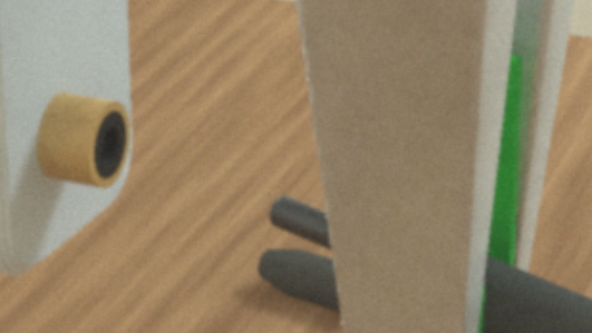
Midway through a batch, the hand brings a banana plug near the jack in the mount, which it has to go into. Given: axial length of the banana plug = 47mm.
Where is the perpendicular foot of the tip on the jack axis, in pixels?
(274, 173)

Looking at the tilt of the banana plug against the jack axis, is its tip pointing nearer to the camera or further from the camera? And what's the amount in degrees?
nearer, 6.2°

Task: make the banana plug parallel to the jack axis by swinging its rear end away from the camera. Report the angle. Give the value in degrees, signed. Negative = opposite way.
-6.2

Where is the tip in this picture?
(274, 208)

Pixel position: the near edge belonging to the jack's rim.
(102, 143)

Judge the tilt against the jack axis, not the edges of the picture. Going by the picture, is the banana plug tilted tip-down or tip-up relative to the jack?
tip-up

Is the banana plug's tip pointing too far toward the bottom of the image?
No

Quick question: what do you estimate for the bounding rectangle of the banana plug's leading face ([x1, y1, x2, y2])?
[269, 197, 279, 219]

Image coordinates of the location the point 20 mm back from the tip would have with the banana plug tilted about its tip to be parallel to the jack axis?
(429, 236)

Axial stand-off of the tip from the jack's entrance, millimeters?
22.0 mm

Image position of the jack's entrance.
(110, 144)

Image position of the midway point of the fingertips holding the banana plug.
(437, 316)

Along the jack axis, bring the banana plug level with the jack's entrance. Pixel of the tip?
(110, 179)

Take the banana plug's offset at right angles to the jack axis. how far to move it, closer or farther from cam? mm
closer, 1.8 mm

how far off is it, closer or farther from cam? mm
farther, 1.8 mm

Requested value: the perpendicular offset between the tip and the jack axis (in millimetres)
4.5 mm
